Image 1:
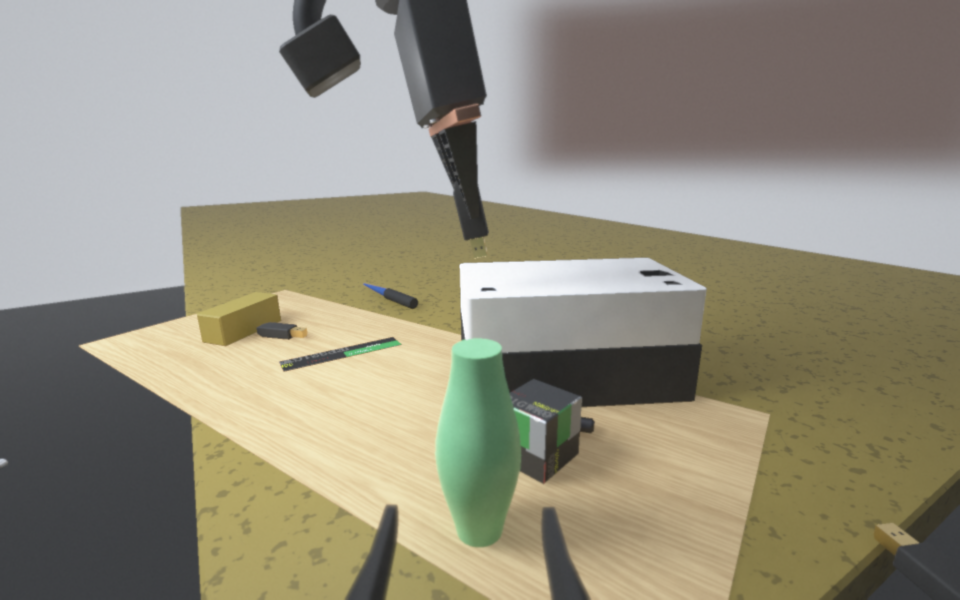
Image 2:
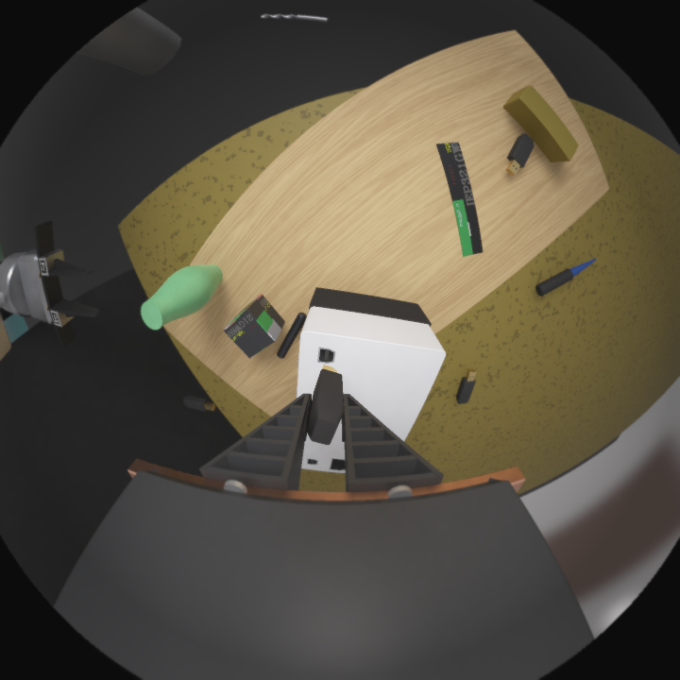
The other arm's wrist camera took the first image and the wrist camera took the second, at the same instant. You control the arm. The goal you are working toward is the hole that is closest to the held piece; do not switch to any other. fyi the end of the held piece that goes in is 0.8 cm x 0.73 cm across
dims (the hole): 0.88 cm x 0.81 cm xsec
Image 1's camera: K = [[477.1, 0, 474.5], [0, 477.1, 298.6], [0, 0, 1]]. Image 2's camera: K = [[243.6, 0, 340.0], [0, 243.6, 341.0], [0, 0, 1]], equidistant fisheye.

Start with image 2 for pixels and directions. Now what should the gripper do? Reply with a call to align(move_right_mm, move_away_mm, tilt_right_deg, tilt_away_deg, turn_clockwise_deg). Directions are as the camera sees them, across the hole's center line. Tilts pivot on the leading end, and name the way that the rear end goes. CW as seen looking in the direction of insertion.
align(-2.1, 3.9, -1, 12, -10)

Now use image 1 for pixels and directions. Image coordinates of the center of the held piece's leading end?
(481, 255)

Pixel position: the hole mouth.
(488, 289)

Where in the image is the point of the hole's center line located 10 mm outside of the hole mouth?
(488, 273)

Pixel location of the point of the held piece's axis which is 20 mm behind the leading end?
(473, 223)

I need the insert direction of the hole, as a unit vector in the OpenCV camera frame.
[0.02, 0.95, 0.30]

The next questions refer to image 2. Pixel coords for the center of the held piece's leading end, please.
(328, 373)

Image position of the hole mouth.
(326, 355)

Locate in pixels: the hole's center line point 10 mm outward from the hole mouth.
(325, 366)

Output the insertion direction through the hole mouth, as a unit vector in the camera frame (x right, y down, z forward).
[0.03, -0.50, 0.86]

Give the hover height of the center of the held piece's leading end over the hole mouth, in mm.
20.8 mm

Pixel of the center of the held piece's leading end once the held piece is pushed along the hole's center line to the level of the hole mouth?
(330, 350)

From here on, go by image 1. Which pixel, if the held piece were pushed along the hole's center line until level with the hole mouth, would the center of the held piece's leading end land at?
(481, 288)

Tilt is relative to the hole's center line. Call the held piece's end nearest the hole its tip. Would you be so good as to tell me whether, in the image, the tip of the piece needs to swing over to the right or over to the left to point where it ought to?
It needs to swing 12.3° over to the left.

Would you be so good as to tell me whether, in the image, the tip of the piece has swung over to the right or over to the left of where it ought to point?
It has swung 12.3° over to the right.
